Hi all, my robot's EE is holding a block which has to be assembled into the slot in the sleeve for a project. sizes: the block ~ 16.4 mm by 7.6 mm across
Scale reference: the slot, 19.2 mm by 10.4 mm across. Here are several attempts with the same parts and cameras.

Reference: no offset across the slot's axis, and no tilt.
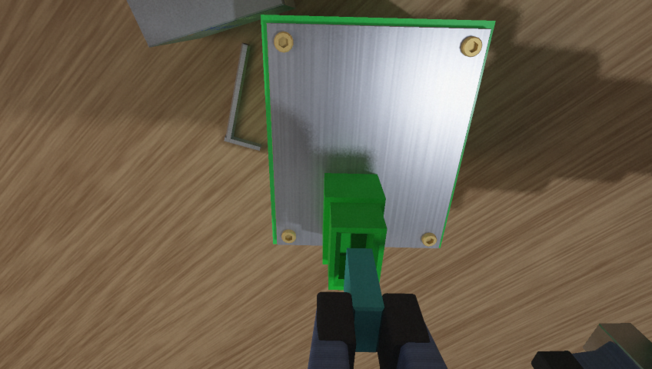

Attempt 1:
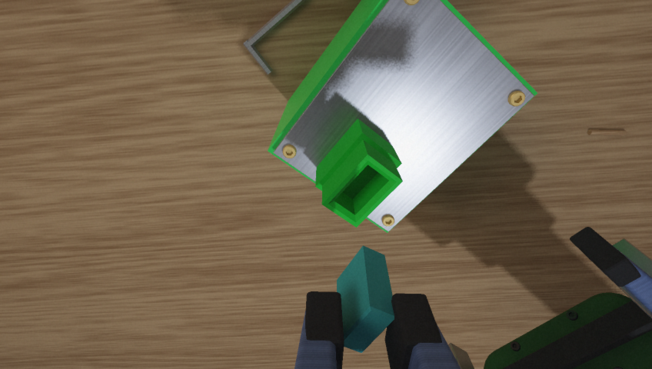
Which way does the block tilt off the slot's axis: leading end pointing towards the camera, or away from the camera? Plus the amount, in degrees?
towards, 1.2°

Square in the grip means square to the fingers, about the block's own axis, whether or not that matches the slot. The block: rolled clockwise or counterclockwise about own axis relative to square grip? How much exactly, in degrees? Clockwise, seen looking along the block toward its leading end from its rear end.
clockwise, 25.9°
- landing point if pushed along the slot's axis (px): [353, 219]

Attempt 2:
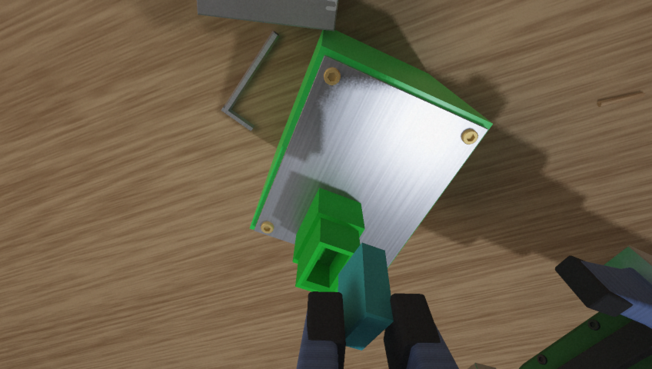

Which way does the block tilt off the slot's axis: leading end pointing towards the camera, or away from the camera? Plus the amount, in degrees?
towards, 6.4°

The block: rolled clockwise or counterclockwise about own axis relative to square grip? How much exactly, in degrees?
clockwise, 21.6°
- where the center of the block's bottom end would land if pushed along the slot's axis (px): [356, 226]

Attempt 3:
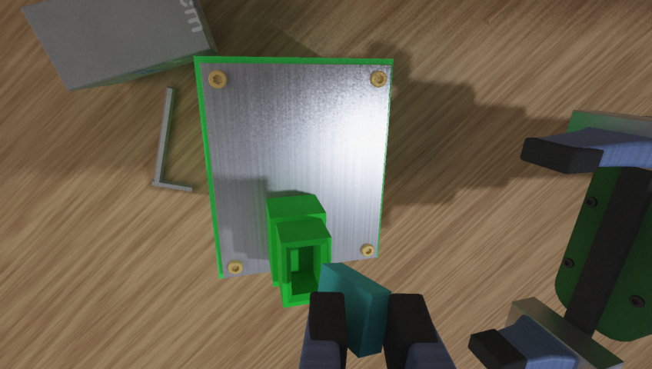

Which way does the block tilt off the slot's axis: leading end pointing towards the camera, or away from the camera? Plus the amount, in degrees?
away, 4.4°

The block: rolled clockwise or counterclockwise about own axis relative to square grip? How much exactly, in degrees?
clockwise, 8.9°
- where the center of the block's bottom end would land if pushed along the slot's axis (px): [318, 267]

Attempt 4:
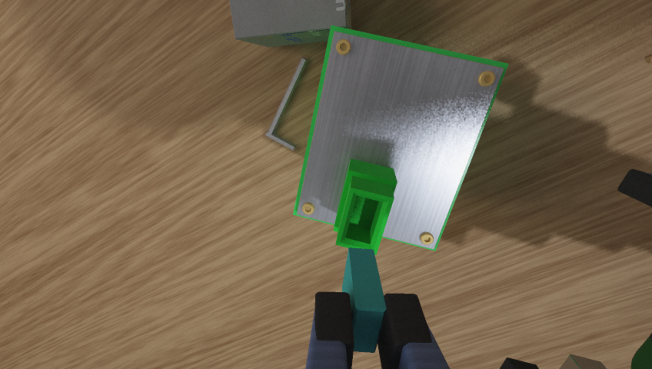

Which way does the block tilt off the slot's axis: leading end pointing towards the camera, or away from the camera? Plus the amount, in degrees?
towards, 8.4°

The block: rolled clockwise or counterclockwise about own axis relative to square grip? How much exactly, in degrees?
clockwise, 3.9°
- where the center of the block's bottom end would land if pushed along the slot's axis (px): [358, 226]

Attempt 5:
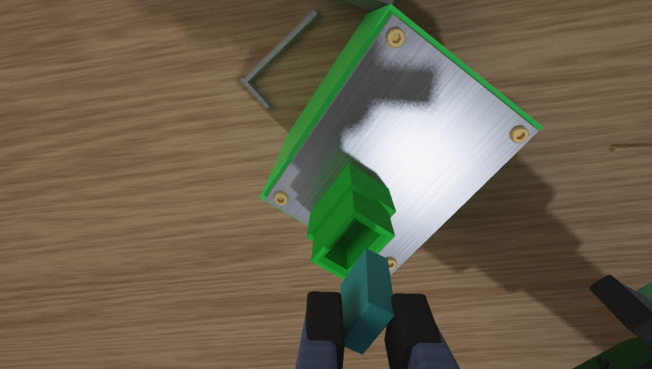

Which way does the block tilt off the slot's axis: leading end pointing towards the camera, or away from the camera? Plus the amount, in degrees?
away, 2.5°

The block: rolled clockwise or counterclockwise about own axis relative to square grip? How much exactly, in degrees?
clockwise, 24.8°
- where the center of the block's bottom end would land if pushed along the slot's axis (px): [361, 249]

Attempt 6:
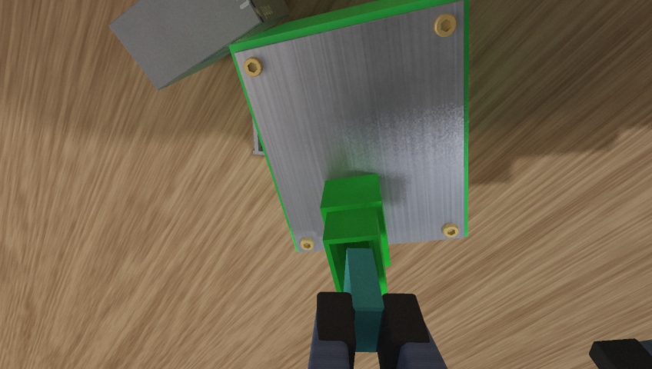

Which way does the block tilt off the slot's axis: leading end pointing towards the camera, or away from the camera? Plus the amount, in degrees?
away, 3.1°

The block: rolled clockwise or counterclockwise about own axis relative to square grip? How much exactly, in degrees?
0.0°
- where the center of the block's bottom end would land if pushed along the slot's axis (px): [357, 263]
